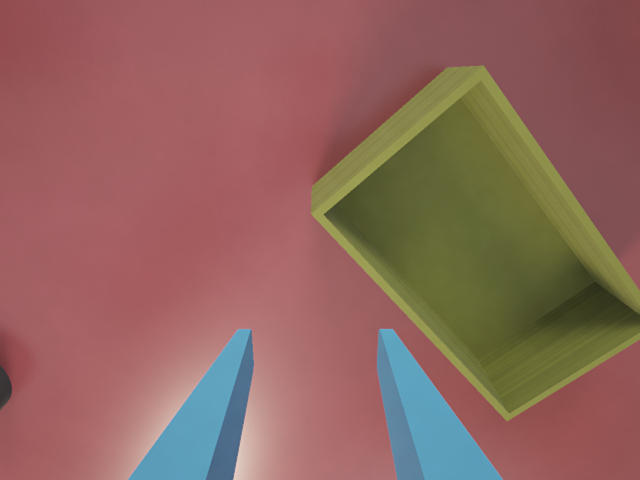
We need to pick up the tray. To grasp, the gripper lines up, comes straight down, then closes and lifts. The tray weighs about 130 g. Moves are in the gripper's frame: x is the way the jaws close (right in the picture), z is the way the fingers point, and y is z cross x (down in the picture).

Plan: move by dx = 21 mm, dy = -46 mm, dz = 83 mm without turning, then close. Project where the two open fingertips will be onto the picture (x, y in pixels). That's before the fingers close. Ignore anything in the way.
(314, 162) and (402, 162)

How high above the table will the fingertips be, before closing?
37 mm

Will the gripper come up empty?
No.

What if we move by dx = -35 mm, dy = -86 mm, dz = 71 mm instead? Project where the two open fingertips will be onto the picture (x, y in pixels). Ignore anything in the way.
(180, 72) and (281, 73)

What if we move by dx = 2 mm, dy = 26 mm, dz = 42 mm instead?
(272, 340) and (365, 339)

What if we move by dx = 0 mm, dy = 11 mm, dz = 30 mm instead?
(264, 325) and (366, 325)

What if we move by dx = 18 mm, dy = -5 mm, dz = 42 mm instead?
(308, 277) and (406, 277)
